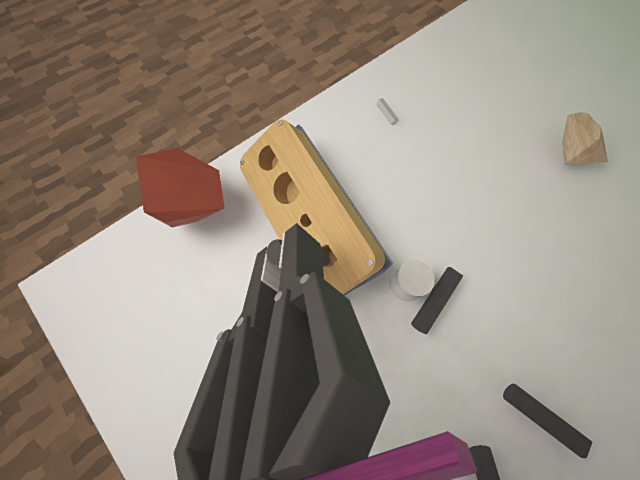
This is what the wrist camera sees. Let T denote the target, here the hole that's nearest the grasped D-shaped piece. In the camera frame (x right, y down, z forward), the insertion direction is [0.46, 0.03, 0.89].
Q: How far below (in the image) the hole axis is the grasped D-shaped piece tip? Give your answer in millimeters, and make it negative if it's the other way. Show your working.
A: Leading end at [322, 256], hole at [327, 255]
Gap along the axis ≈ 7.3 mm
Pushed straight in, it lands at [326, 256]
Its miss has a component of 1.3 px down in the image
Scale that way ≈ 1.34 px/mm
Offset = 1.3 / 1.34 = 1.0 mm
Final answer: +1.0
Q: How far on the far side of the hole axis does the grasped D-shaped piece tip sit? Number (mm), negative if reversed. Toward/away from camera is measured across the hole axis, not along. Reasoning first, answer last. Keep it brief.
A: Leading end at [322, 256], hole at [327, 255]
Gap along the axis ≈ 7.3 mm
Pushed straight in, it lands at [326, 256]
Its miss has a component of 0.3 px away from the camera
Scale that way ≈ 1.2 px/mm
Offset = 0.3 / 1.2 = 0.2 mm
Final answer: +0.2
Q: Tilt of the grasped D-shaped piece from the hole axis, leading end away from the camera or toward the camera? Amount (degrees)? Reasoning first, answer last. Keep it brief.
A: If it were straight, the grasped D-shaped piece would be seen about 27° from end-on
It's seen about 25° from end-on
Its back end leans 27 - 25 = 2° toward the camera, so its leading end points away from the camera
Final answer: away, 2 degrees
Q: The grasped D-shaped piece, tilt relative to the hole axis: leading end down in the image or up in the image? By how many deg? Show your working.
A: Leading end at [322, 256]
50 mm back along its center line: [285, 253]
If it were straight, that would be at [283, 258]
The difference has a component of 5.6 px up in the image
At about 1.73 px/mm, that's 5.6 / 1.73 = 3.2 mm
Its back end leans asin(3.2 / 50) = 4° that way, so its leading end points down in the image
Final answer: down, 4 degrees
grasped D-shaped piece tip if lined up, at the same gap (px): [322, 255]
